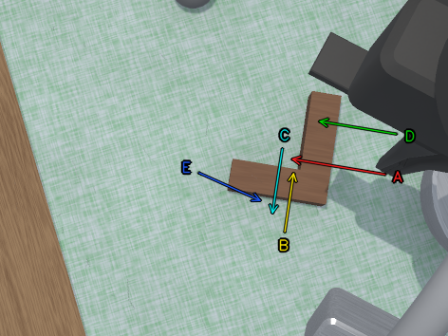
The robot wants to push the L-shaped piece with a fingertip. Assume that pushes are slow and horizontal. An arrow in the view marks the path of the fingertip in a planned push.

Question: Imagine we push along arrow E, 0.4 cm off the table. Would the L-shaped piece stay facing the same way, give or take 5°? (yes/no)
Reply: no
